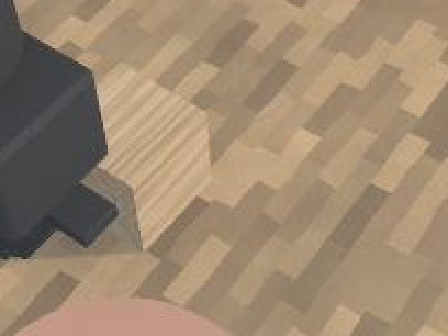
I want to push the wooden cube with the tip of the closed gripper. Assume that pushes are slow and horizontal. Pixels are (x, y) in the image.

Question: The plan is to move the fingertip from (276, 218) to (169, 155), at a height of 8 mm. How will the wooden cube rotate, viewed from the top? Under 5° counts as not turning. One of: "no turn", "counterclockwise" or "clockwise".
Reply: counterclockwise
